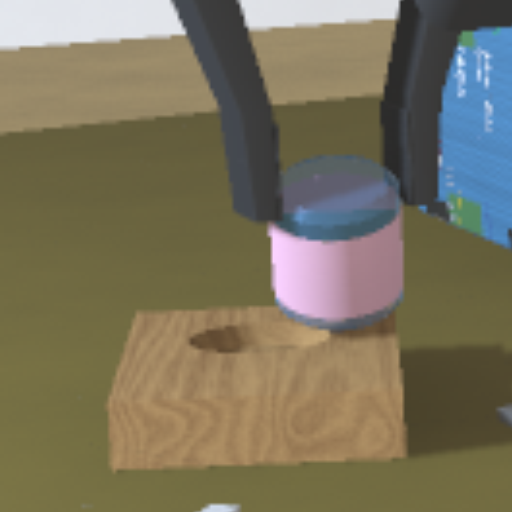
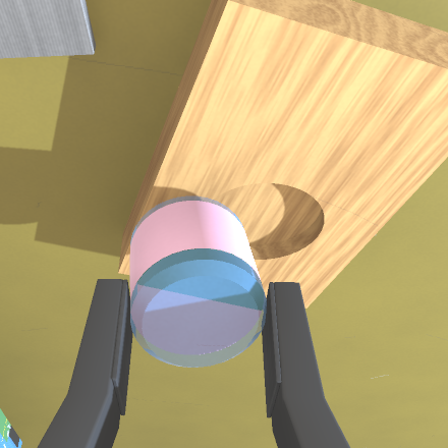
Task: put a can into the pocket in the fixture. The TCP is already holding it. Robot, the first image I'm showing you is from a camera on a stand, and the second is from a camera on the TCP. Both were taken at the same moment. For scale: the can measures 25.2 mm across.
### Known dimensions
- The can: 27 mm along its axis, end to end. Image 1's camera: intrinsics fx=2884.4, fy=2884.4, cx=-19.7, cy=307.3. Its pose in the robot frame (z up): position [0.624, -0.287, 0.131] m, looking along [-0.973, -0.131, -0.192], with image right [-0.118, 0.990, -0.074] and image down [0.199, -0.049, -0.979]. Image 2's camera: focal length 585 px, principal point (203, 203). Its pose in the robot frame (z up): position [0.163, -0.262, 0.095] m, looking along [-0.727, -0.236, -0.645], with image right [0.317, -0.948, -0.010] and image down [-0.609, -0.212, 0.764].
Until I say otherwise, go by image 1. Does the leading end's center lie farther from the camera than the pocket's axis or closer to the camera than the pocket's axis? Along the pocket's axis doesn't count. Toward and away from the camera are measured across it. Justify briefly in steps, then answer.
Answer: Image 1: leading end at (339, 301), pocket at (259, 337)
Image 2: leading end at (187, 241), pocket at (262, 224)
Let g be the gap along the axis, d the offset away from image 1's camera, and s the offset to the right in image 1
s ≈ 16.1 mm
In image 1 it looks 6.3 mm out along the axis: 0.98 g + 0.21 d = 6.3
In image 2 it looks -16.5 mm across the axis (right is positive): -0.41 d - 0.91 s = -16.5
Solving: g = 5.5 mm, d = 4.5 mm
Final answer: Farther
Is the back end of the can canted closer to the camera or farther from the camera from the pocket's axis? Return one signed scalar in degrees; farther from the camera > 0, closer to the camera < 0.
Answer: -22
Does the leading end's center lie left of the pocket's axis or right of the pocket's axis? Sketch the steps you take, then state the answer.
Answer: Leading end at (339, 301), pocket at (259, 337)
Gap along the axis ≈ 5.5 mm
Pushed straight in, it lands at (341, 328)
Its miss has a component of 82.4 px right
Scale that way ≈ 5.12 px/mm
Offset = 82.4 / 5.12 = 16.1 mm
Final answer: Right
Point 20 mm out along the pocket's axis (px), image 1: (253, 237)
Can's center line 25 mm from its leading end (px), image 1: (333, 192)
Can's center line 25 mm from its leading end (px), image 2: (199, 316)
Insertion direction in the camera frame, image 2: [0.01, -0.76, 0.64]
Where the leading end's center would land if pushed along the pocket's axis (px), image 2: (188, 222)
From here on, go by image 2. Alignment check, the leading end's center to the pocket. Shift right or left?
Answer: Right
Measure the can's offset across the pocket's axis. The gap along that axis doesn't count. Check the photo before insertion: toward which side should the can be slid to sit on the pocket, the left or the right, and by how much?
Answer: The right, 16.6 mm
